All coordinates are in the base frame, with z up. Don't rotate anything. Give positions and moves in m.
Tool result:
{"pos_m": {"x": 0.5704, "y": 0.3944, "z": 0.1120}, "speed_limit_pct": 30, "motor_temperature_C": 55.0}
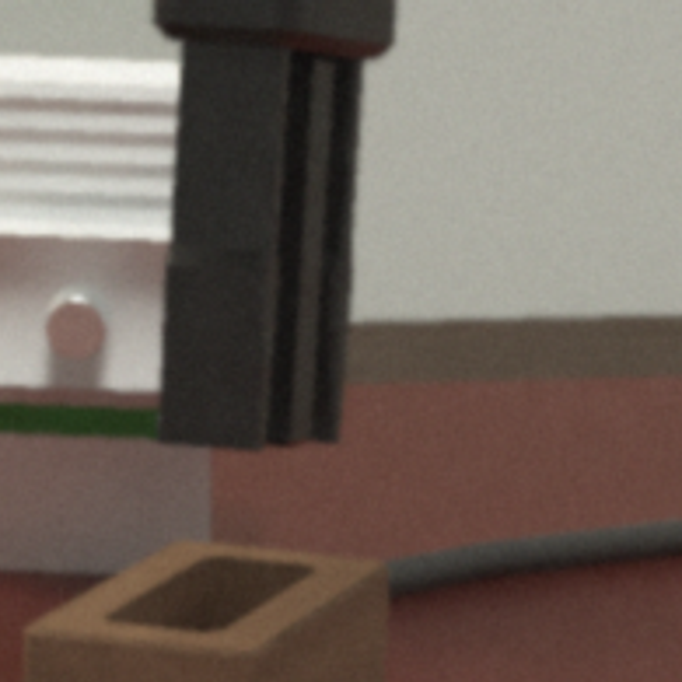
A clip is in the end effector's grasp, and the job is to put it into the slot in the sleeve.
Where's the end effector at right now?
{"x": 0.5704, "y": 0.3944, "z": 0.1120}
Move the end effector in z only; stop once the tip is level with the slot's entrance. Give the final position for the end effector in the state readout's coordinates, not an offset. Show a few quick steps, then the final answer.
Now at {"x": 0.5704, "y": 0.3944, "z": 0.1120}
Move by {"x": 0.0000, "y": 0.0000, "z": -0.0089}
x: 0.5704 + 0.0000 = 0.5704
y: 0.3944 + 0.0000 = 0.3944
z: 0.1120 - 0.0089 = 0.1031
Answer: {"x": 0.5704, "y": 0.3944, "z": 0.1031}
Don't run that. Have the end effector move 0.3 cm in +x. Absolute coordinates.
{"x": 0.5734, "y": 0.3944, "z": 0.1120}
